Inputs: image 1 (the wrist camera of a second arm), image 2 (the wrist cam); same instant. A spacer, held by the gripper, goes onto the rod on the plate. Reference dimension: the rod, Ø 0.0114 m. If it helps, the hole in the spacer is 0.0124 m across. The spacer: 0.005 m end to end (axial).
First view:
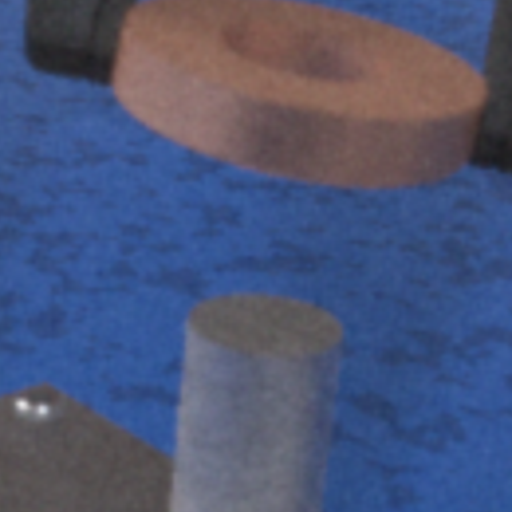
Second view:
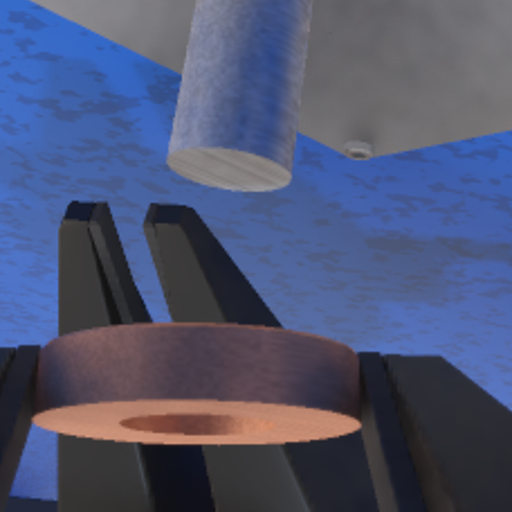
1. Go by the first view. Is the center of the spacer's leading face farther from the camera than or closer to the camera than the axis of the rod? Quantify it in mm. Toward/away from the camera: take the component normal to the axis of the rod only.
1.6 mm farther
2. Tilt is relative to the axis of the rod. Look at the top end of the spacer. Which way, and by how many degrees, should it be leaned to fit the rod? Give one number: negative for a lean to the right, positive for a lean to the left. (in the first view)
+7°
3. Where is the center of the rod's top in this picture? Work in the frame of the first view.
(264, 324)
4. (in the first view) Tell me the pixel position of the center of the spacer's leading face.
(288, 117)
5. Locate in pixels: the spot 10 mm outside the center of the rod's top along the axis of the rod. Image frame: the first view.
(278, 199)
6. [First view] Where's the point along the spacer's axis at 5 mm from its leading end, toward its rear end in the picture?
(304, 52)
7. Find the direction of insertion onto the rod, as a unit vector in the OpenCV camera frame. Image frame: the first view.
[-0.02, 0.92, 0.40]
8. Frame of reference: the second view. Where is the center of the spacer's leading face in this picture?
(200, 354)
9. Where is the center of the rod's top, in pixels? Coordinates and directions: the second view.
(228, 170)
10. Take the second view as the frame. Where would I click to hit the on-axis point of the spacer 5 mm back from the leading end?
(197, 423)
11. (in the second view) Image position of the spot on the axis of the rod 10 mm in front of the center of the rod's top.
(211, 285)
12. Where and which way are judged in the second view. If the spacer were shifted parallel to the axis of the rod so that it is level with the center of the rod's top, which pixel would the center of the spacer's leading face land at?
(229, 164)
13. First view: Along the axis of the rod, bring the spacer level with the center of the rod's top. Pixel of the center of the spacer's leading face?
(267, 316)
